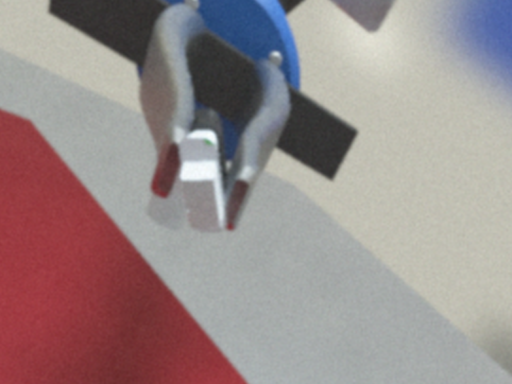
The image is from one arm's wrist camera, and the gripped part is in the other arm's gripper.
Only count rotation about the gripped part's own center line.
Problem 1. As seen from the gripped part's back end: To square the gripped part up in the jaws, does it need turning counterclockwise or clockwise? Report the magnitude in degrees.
29° counterclockwise
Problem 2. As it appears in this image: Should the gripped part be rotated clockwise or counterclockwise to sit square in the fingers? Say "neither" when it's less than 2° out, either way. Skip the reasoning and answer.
clockwise
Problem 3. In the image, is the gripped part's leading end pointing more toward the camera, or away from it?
toward
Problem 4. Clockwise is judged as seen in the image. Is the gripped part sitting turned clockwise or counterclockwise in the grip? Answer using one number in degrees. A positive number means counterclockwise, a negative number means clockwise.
29
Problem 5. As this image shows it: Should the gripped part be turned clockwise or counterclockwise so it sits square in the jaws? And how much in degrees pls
29° clockwise
